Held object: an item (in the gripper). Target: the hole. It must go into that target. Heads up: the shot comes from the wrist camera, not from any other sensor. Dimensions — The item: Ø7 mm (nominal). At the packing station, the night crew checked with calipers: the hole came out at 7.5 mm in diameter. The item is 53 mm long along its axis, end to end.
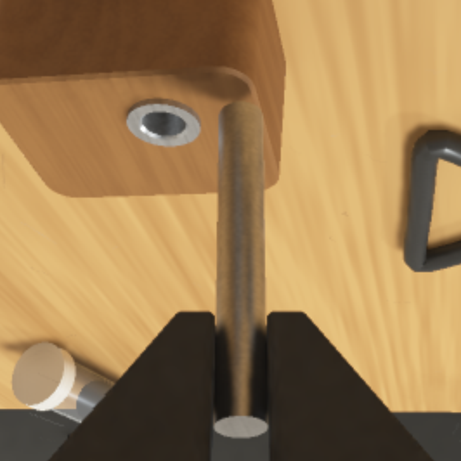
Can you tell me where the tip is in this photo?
(240, 117)

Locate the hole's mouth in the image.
(163, 126)

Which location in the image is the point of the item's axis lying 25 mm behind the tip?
(240, 248)

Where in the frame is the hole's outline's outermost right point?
(185, 128)

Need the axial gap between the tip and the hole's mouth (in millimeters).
3.9 mm

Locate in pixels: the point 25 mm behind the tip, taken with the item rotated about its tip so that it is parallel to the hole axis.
(229, 261)

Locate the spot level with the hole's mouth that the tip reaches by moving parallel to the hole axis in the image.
(242, 96)

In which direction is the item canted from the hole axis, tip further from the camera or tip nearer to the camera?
Further

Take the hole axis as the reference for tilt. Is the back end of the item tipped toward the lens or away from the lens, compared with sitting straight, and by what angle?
Toward the lens, 9.0°

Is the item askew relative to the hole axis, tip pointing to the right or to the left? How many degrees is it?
Left, 3.0°

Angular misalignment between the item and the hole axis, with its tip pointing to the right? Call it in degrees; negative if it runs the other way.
-3.0

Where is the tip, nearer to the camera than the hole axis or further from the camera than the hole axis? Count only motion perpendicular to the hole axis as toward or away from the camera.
Nearer

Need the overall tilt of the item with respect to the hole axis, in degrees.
9.4°
